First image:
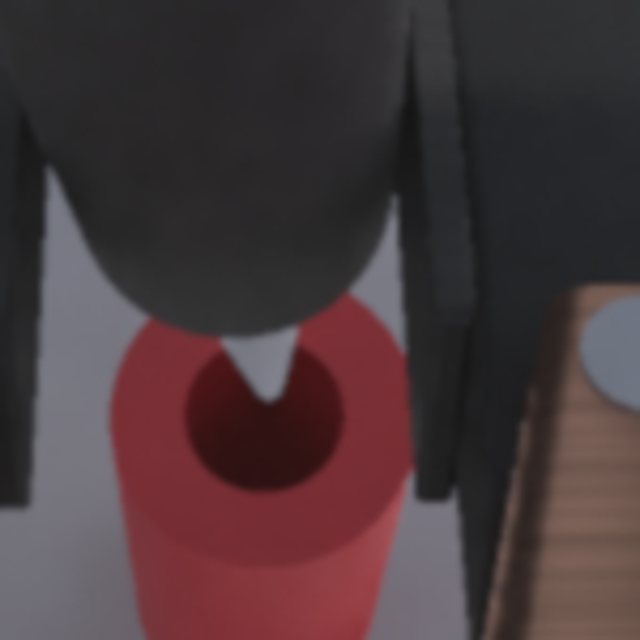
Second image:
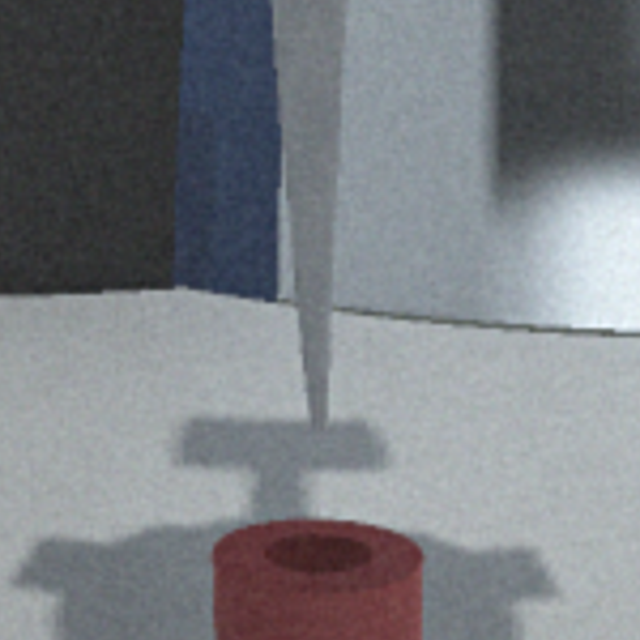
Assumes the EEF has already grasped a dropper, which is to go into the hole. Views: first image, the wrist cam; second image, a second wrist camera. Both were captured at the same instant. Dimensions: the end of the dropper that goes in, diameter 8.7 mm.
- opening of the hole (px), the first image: [264, 414]
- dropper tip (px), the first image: [268, 385]
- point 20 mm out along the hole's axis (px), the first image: [268, 326]
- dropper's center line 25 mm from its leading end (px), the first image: [256, 311]
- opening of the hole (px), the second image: [317, 552]
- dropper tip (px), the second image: [318, 427]
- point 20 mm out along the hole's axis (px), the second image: [317, 381]
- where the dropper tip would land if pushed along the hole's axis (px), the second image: [319, 561]
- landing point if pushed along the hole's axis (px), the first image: [265, 449]
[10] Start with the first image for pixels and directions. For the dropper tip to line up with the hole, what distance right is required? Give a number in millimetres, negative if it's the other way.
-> -0.2
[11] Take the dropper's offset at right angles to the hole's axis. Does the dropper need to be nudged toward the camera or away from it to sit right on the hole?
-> Away from it
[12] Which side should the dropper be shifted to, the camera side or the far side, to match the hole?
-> The far side, 2.5 mm.
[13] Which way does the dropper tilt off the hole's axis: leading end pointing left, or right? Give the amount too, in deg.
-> 2 degrees right
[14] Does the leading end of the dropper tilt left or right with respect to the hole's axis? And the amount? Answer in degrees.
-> 2 degrees right
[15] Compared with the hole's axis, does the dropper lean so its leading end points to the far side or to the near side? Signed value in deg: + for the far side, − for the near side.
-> 8
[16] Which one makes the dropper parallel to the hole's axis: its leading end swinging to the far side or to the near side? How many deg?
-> 8 degrees to the near side
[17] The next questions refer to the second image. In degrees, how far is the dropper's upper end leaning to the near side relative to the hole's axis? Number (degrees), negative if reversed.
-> 8
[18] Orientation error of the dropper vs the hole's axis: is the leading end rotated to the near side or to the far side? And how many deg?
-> 8 degrees to the far side
